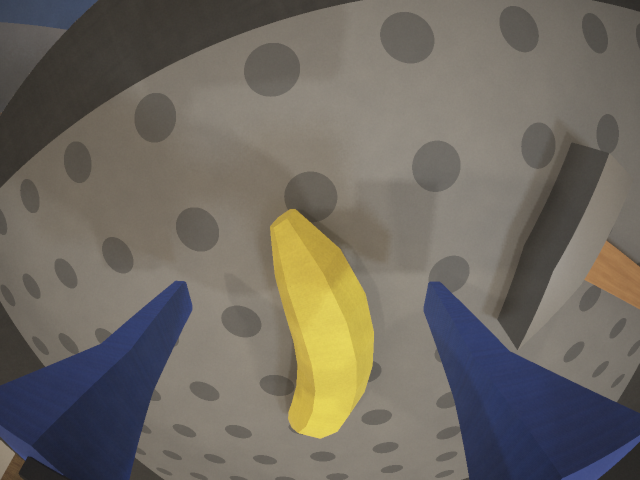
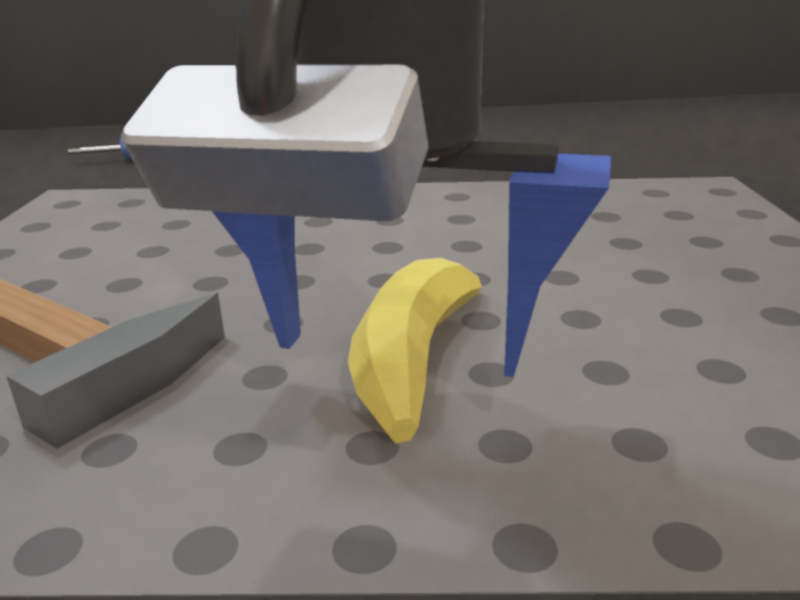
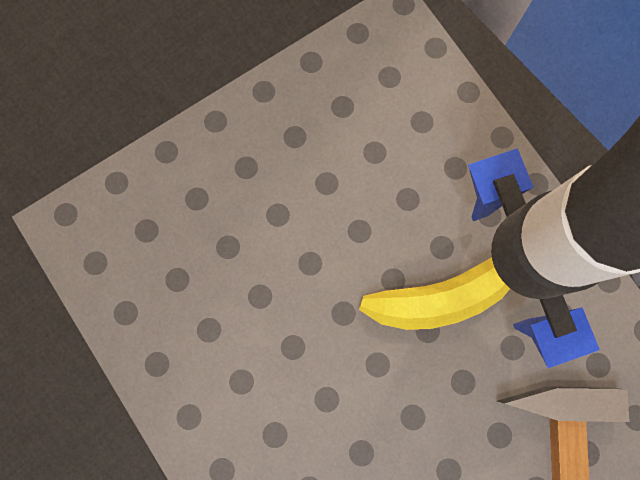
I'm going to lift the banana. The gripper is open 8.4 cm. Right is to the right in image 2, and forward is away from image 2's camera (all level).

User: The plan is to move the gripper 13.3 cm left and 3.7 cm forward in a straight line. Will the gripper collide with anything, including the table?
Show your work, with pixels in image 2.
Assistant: Path of the gripper's tip: (396, 355) to (88, 318)
Height above the table: 2.3 cm to 2.3 cm
After 3.7 cm, a finger hits the banana at (407, 360).
Answer: Yes
